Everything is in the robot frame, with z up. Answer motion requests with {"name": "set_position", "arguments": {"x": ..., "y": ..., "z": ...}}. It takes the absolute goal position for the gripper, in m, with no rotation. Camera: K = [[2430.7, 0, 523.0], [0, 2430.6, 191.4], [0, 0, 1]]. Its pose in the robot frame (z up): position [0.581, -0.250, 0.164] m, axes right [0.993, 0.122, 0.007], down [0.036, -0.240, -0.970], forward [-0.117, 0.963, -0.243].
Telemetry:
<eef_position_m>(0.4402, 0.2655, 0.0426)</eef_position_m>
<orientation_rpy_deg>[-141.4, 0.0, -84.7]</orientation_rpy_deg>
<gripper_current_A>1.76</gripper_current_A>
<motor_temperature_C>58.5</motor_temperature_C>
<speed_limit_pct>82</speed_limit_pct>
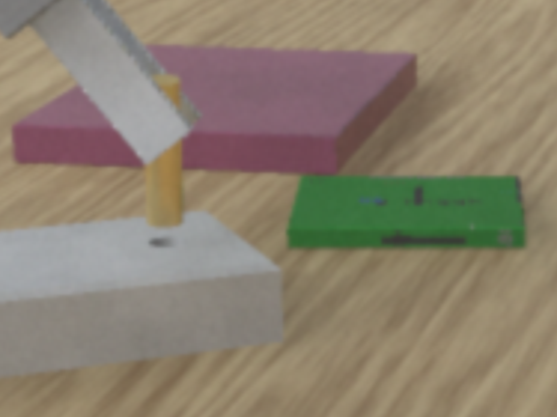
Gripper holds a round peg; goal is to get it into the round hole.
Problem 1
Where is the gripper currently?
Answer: (0.4402, 0.2655, 0.0426)
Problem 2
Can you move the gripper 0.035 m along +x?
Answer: {"name": "set_position", "arguments": {"x": 0.4752, "y": 0.2655, "z": 0.0426}}
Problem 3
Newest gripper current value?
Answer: 1.76 A
